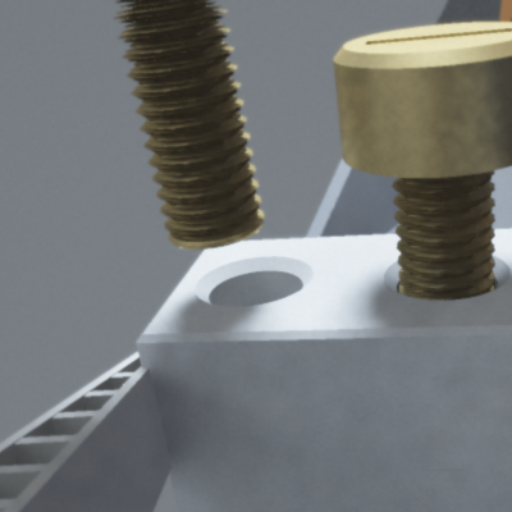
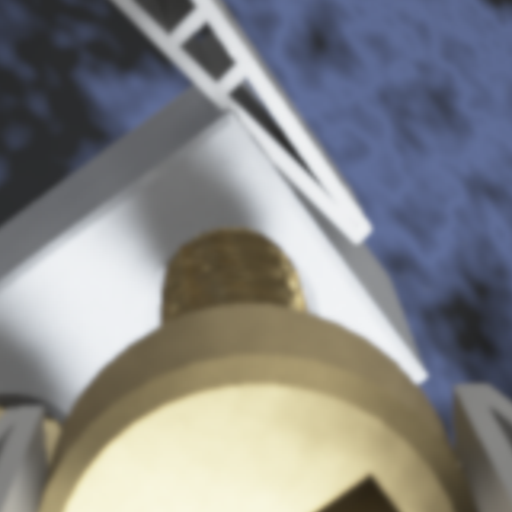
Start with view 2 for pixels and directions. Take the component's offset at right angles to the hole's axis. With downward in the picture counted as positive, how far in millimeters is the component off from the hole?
-6 mm

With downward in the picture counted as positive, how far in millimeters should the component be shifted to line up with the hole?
+6 mm

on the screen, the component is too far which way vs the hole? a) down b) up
b
